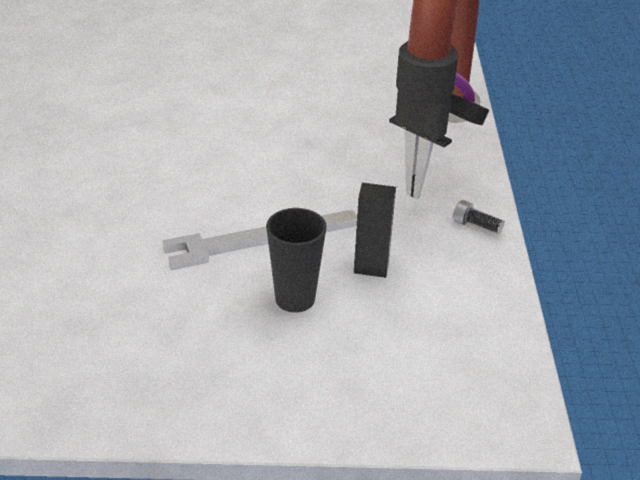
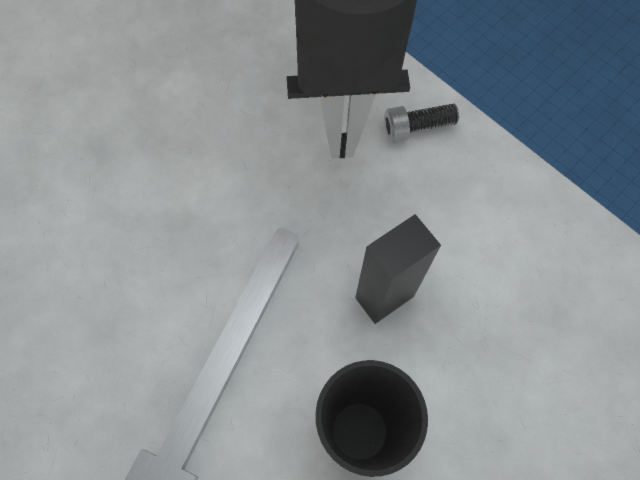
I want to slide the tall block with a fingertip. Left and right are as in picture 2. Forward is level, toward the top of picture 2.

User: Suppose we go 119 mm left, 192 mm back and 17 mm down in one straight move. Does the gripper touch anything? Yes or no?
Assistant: No
